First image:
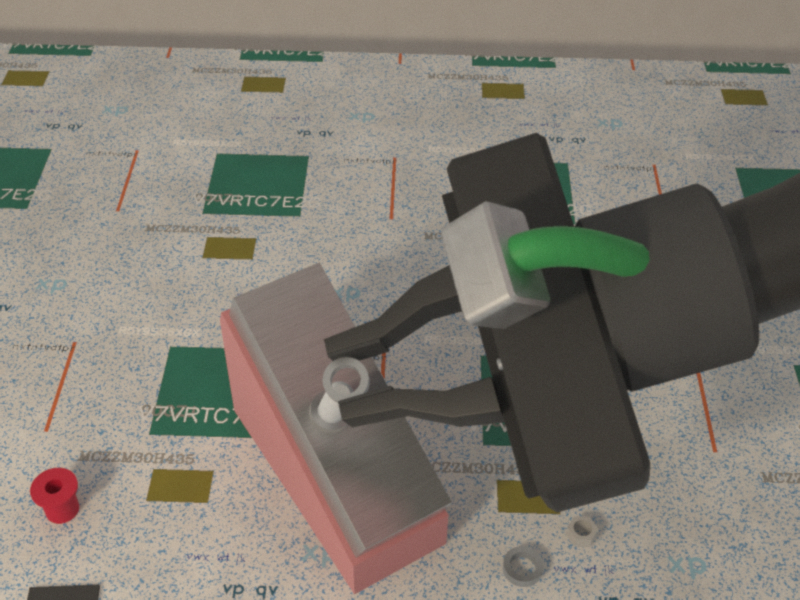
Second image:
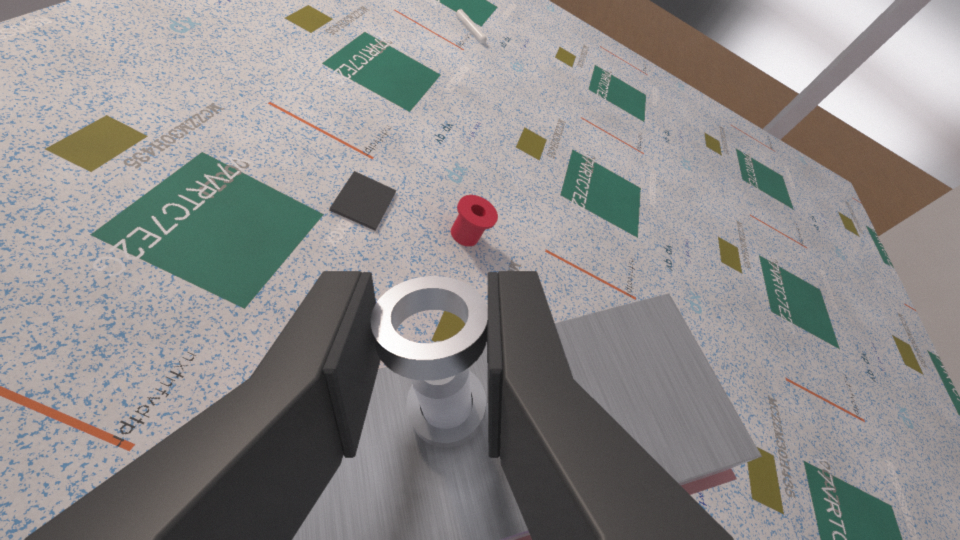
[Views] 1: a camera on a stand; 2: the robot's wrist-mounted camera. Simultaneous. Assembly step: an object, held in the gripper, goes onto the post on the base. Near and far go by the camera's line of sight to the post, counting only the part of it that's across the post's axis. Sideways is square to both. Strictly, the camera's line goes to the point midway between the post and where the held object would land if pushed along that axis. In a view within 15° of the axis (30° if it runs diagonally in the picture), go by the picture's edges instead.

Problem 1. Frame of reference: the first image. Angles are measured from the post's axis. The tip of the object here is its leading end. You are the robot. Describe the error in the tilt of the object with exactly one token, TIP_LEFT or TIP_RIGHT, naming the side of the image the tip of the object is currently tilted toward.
TIP_RIGHT
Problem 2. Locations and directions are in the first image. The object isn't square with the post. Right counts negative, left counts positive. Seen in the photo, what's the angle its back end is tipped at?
13.5°
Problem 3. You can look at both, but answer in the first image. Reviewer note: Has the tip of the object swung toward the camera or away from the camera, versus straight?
The tip has swung 11.6° away from the camera.
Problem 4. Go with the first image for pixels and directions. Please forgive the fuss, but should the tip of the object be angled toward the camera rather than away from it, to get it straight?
Yes
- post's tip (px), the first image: (340, 393)
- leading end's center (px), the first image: (347, 382)
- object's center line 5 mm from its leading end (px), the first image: (345, 379)
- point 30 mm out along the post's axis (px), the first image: (354, 369)
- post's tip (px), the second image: (438, 365)
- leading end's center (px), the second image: (431, 336)
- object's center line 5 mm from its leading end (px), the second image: (429, 315)
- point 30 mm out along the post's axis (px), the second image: (421, 287)
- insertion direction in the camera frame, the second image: [0.00, 0.53, 0.85]
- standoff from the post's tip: 13.8 mm
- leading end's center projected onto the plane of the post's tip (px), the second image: (438, 365)
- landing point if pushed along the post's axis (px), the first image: (341, 393)
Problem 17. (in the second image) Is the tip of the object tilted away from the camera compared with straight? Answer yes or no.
no
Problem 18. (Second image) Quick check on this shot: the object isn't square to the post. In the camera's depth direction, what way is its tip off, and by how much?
Toward the camera, 17.1°
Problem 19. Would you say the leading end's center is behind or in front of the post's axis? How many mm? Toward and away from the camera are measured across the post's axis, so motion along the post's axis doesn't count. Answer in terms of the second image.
in front, 0.1 mm
